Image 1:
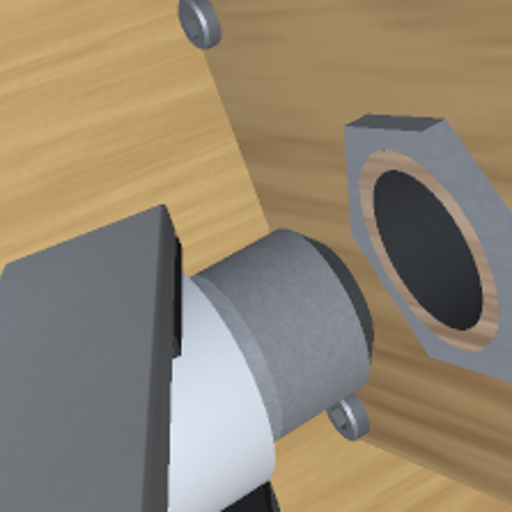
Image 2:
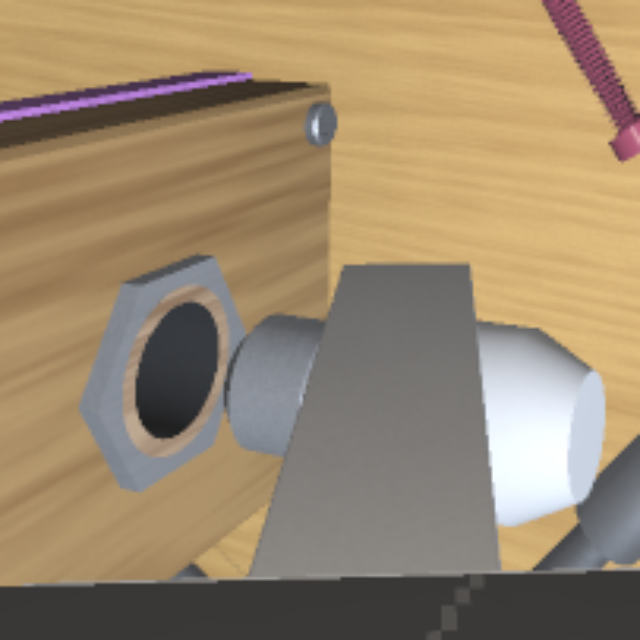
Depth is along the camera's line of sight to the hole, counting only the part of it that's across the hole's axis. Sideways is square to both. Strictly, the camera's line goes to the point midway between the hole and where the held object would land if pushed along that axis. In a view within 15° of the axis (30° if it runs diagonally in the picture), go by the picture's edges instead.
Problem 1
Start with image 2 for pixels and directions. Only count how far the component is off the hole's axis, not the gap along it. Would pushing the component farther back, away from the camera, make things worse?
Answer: Yes
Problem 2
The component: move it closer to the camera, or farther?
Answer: Closer
